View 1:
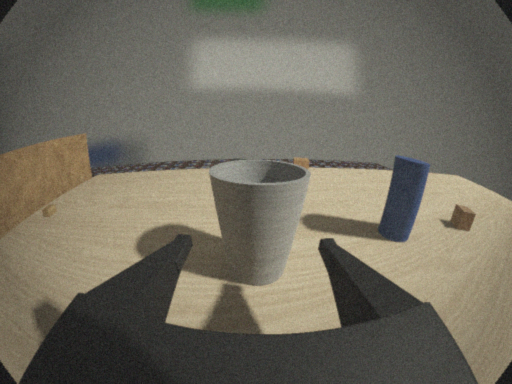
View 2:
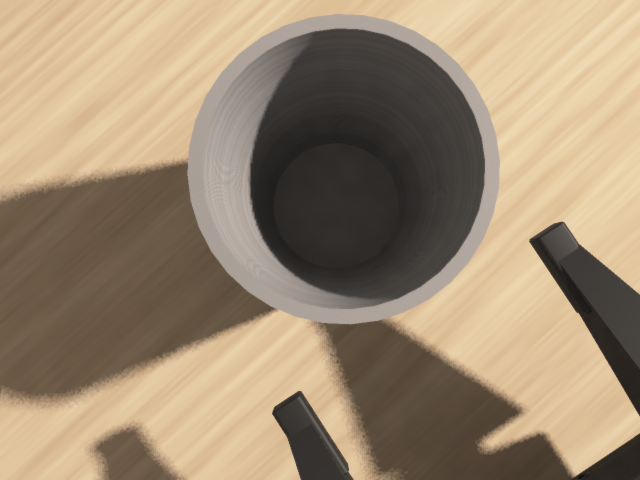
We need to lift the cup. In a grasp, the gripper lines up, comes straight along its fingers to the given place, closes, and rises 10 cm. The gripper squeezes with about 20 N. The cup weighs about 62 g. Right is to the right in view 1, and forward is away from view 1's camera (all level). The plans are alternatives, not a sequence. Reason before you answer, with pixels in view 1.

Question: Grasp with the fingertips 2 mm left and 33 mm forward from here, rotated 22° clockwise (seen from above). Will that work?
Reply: Open fingertips: [210, 208] and [305, 229]
Their height above the table: 57 mm
Way in: clear.
The fingers overlap it by 22 mm from their tips.
Width at the pads: 60 mm
Once gripped, the pads press on it about 20° from head-on.
Weight: about 62 g
Center of mass: [258, 226]
The pads can hold that.
Answer: Yes

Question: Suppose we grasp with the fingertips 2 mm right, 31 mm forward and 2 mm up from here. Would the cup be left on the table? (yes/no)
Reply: Open fingertips: [206, 215] and [310, 217]
Their height above the table: 59 mm
Way in: clear.
The fingers overlap it by 22 mm from their tips.
Width at the pads: 60 mm
Once gripped, the pads press on it about 20° from head-on.
Weight: about 62 g
Center of mass: [258, 226]
The pads can hold that.
Answer: no

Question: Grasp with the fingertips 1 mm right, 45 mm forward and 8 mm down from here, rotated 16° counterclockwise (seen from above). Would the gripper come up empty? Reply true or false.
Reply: Open fingertips: [209, 224] and [299, 214]
Their height above the table: 49 mm
Way in: clear.
The fingers overlap it by 34 mm from their tips.
Width at the pads: 62 mm
Once gripped, the pads press on it about 5° from head-on.
Weight: about 62 g
Center of mass: [258, 226]
The pads can hold that.
Answer: false

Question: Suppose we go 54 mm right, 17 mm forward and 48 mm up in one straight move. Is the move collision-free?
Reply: Path of the gripper's tip: [255, 244] to [343, 162]
Height above the table: 57 mm to 105 mm
After 39 mm, a finger hits the cup at [236, 193].
Answer: No.

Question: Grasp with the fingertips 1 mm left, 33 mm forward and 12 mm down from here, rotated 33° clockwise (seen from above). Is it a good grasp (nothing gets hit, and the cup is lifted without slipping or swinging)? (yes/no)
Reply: Open fingertips: [218, 217] and [300, 248]
Their height above the table: 45 mm
Way in: clear.
The fingers overlap it by 22 mm from their tips.
Width at the pads: 58 mm
Once gripped, the pads press on it about 20° from head-on.
Weight: about 62 g
Center of mass: [258, 226]
The pads can hold that.
Answer: yes

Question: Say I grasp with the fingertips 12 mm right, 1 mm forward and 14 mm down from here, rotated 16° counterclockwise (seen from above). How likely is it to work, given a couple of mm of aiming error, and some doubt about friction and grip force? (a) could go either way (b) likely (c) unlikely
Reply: Open fingertips: [212, 269] and [323, 249]
Their height above the table: 43 mm
Way in: clear.
Between the pads: nothing. They close 11 mm short of it.
Answer: c

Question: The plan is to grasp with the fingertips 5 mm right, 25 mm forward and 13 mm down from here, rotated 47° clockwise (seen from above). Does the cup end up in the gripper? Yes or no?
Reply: Open fingertips: [231, 219] and [305, 263]
Their height above the table: 44 mm
Way in: a finger hits the cup at [221, 218].
Answer: No

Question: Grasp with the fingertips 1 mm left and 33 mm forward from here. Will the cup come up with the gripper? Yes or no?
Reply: Open fingertips: [203, 216] and [305, 219]
Their height above the table: 56 mm
Way in: clear.
The fingers overlap it by 23 mm from their tips.
Width at the pads: 60 mm
Once gripped, the pads press on it about 20° from head-on.
Weight: about 62 g
Center of mass: [258, 226]
The pads can hold that.
Answer: Yes
